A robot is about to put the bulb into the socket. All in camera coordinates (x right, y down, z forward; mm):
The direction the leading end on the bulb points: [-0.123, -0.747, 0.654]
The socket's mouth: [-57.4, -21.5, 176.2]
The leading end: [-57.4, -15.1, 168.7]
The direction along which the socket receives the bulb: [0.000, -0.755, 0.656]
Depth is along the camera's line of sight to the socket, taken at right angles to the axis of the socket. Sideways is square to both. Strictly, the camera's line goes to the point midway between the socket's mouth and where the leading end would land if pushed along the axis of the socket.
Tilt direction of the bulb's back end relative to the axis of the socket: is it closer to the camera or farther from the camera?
Closer
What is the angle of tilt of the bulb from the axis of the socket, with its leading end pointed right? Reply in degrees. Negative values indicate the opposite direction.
-6.2
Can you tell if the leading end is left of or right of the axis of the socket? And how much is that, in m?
0.0006 m left
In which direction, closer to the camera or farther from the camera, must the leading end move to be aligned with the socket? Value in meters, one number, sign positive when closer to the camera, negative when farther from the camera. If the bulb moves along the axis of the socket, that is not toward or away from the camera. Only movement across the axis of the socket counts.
-0.0014
